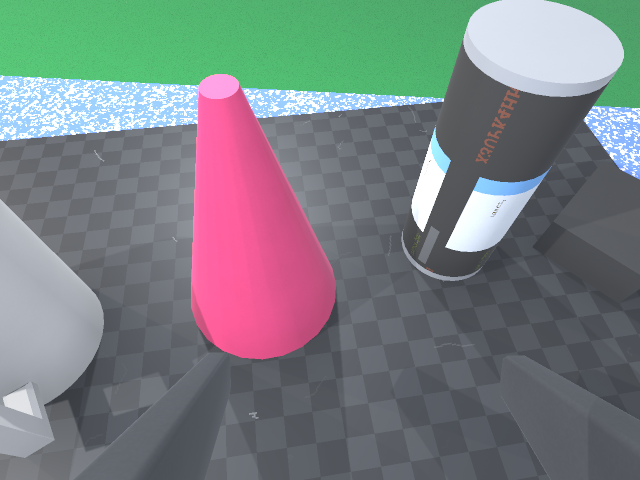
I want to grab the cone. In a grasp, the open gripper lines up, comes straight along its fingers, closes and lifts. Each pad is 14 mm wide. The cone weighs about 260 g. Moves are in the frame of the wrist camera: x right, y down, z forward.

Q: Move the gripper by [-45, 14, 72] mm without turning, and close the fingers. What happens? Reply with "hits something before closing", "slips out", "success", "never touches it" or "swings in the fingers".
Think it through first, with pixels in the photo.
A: Open fingertips: [168, 353] and [340, 355]
Their height above the table: 21 mm
Way in: clear.
Between the pads: nothing. They close 7 mm short of it.
Answer: never touches it
